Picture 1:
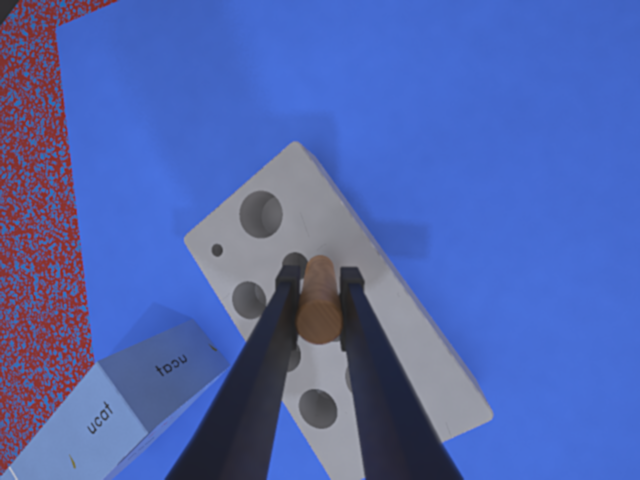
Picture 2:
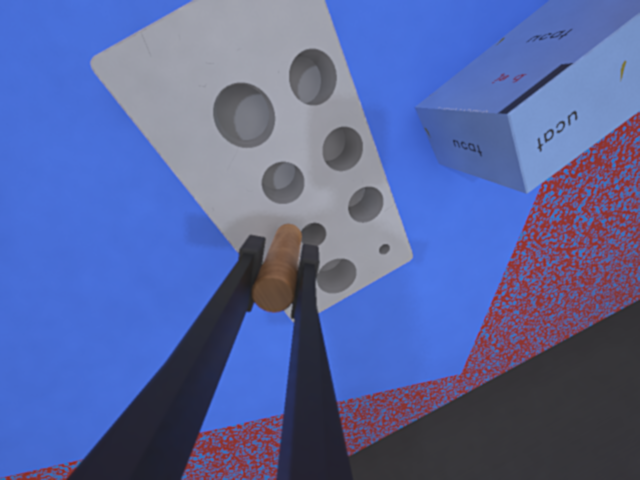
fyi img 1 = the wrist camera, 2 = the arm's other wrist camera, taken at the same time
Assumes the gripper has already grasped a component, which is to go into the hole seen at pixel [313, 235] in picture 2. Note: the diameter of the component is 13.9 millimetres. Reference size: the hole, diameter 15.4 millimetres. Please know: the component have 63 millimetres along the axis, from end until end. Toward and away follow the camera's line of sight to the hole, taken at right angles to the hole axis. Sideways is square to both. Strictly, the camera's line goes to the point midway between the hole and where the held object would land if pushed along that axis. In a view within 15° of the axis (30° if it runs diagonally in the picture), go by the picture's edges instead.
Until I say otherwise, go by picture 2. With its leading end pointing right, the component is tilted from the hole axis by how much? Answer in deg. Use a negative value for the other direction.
10
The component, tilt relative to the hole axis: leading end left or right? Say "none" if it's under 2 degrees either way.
right
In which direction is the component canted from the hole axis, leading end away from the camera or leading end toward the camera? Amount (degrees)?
13 degrees away
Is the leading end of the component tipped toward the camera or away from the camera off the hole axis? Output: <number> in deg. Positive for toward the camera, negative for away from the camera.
-13
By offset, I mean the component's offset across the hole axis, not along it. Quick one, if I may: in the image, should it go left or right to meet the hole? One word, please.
right
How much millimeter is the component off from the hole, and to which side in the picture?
12.2 mm to the left
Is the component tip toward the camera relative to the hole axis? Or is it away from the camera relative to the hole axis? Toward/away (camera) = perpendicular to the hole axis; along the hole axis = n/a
toward
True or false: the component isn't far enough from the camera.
True
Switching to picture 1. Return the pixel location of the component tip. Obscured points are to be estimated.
[320, 268]
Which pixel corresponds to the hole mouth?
[295, 266]
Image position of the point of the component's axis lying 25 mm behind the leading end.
[319, 283]
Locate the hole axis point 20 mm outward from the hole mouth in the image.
[279, 272]
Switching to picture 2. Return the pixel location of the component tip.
[288, 235]
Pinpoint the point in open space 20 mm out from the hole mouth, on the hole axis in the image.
[323, 252]
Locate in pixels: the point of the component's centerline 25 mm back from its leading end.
[284, 252]
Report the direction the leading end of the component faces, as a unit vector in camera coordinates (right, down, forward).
[-0.02, -0.32, 0.95]
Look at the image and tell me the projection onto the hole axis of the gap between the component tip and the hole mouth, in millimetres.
1.9
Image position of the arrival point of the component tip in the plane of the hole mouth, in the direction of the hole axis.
[288, 234]
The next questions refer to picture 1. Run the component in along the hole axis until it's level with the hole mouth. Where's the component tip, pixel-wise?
[321, 267]
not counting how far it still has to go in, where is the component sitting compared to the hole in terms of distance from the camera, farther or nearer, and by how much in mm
nearer, 12.9 mm
